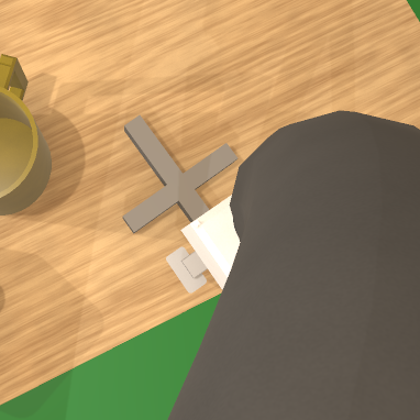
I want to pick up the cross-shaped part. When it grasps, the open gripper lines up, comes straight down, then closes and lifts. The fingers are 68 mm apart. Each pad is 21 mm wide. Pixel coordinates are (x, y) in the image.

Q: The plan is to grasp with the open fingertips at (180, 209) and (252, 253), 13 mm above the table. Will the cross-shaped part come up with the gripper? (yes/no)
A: no
